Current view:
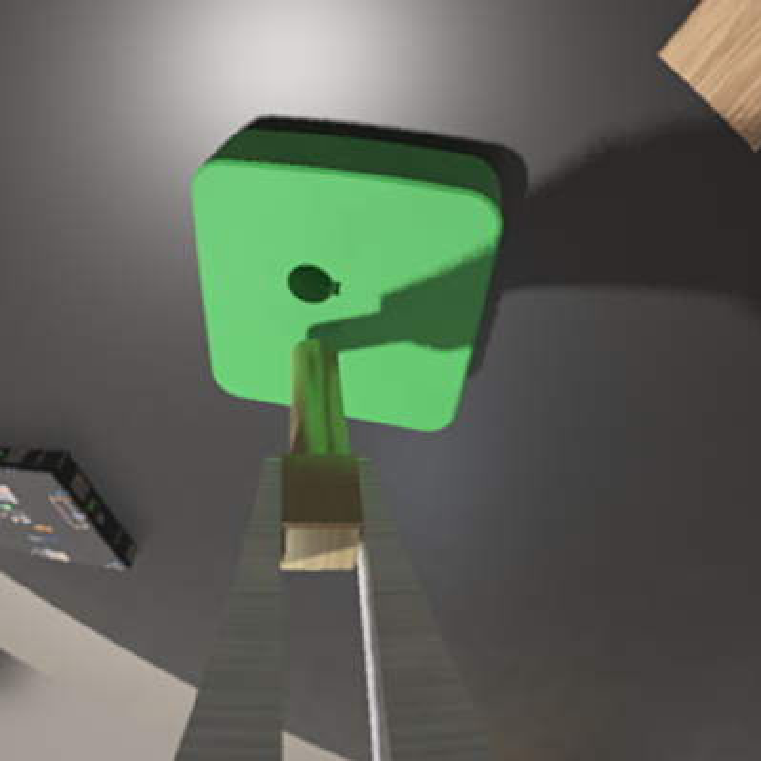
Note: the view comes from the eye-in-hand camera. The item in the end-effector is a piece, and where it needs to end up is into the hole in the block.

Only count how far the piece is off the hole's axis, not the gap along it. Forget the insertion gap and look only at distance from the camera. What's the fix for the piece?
Move it toward the camera.

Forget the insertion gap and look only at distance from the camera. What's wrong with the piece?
Too far from the camera.

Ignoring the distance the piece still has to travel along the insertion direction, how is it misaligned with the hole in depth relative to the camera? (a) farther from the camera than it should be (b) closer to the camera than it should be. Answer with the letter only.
a

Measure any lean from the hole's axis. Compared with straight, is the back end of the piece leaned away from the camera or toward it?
Toward the camera

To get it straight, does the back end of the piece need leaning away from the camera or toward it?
Away from the camera

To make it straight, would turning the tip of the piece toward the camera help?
Yes

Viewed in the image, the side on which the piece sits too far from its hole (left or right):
Right

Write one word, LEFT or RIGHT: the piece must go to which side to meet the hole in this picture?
LEFT

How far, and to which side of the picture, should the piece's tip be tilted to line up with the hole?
13° to the right

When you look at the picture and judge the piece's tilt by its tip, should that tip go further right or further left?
The tip should go further right.
